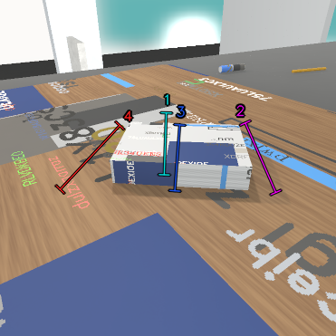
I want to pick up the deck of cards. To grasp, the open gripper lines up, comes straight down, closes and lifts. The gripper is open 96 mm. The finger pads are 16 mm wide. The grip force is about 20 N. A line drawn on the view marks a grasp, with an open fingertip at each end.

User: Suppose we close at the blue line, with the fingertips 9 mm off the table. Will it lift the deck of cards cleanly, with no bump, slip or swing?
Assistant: Yes
